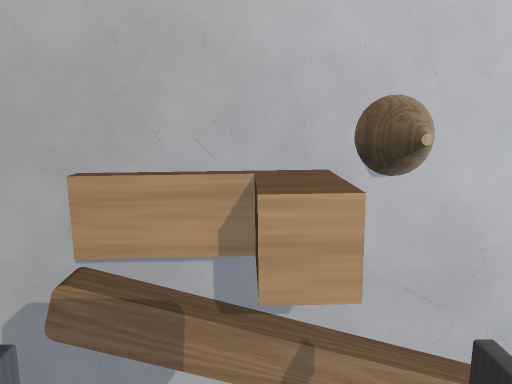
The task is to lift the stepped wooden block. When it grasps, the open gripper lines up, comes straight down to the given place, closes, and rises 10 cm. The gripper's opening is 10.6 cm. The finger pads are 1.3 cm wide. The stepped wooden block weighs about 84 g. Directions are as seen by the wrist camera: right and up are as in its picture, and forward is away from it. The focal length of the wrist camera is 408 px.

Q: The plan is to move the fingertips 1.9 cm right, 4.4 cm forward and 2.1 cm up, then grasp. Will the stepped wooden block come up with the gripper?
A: No
